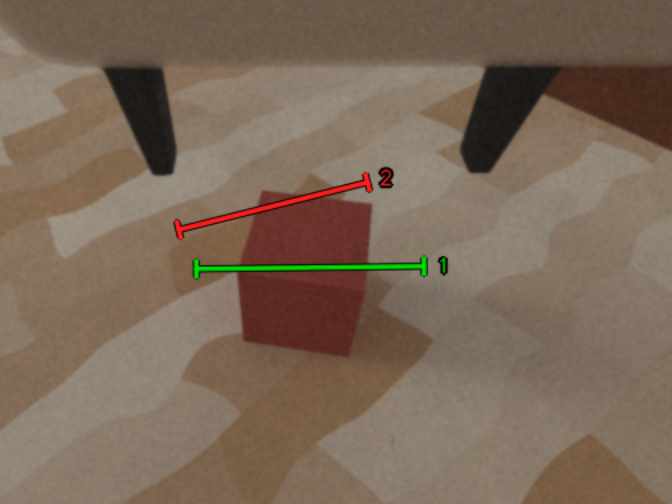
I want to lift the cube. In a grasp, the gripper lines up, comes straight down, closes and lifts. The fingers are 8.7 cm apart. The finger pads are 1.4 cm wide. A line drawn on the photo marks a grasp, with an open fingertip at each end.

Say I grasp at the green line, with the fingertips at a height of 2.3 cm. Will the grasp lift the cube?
Yes.
